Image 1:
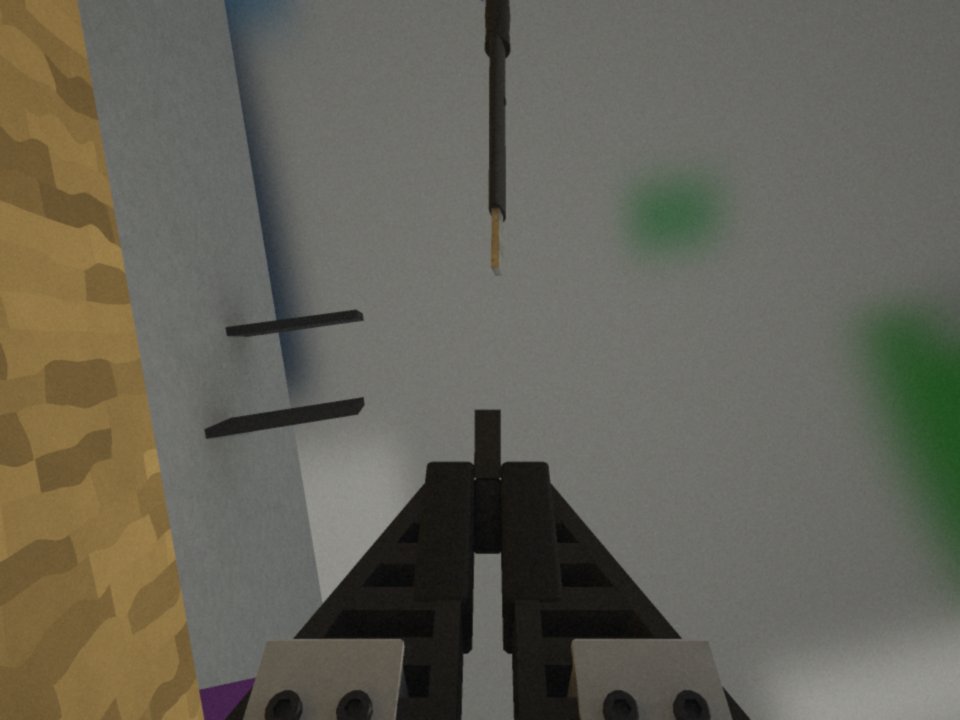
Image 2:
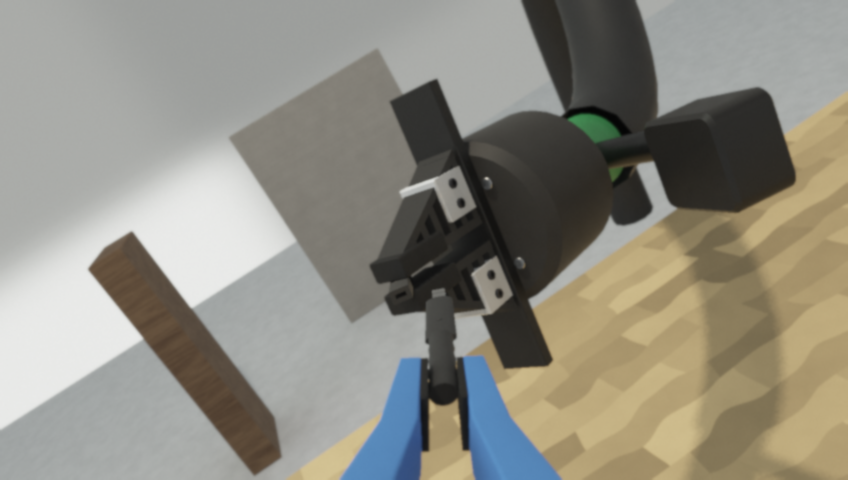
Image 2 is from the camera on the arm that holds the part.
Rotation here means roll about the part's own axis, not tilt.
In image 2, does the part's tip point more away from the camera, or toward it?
away

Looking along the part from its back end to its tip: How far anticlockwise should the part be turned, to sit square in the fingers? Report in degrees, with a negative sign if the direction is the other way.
-8

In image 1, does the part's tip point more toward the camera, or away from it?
toward

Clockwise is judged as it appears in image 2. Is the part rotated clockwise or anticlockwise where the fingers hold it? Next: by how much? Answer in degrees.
8° anticlockwise
